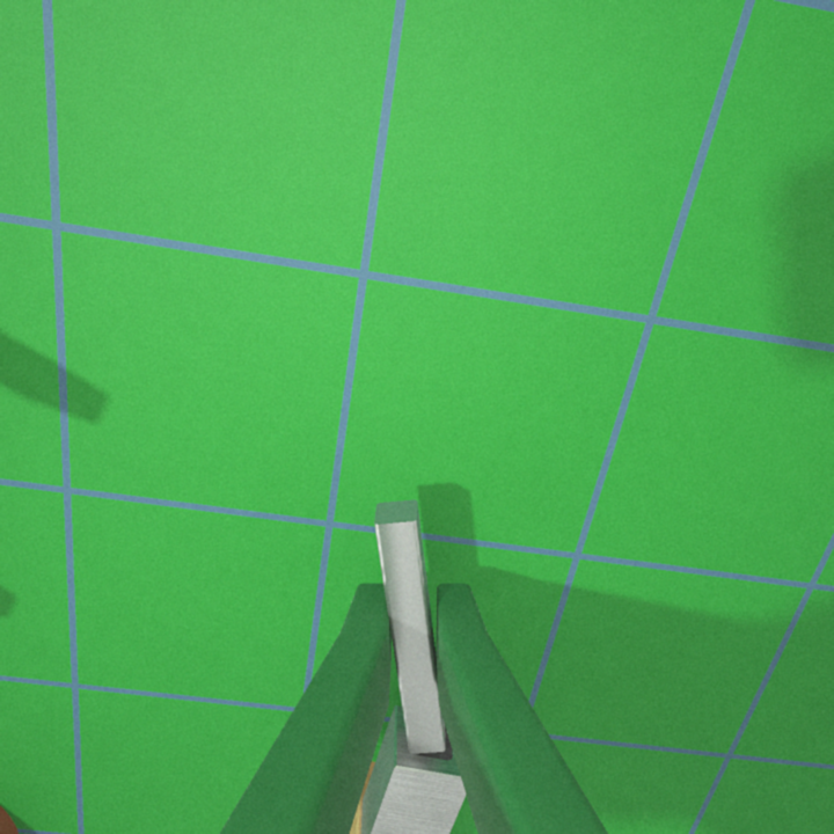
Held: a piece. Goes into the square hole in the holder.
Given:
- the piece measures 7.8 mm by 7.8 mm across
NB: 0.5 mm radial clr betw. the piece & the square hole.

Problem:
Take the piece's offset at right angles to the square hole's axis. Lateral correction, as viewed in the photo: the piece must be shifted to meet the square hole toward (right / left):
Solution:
Right
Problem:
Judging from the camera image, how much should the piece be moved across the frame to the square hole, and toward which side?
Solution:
1.2 mm toward the right
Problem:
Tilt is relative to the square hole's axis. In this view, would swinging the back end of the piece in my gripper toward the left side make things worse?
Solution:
Yes
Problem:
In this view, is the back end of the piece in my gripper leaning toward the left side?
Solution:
Yes
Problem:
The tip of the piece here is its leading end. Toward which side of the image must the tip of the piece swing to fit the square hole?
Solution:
Left
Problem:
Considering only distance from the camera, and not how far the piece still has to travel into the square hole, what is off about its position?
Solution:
It is too close to the camera
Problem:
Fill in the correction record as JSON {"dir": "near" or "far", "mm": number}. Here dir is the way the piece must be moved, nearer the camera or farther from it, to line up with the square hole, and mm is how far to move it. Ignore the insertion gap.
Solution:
{"dir": "far", "mm": 1.4}
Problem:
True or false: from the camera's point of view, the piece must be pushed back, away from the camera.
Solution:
True
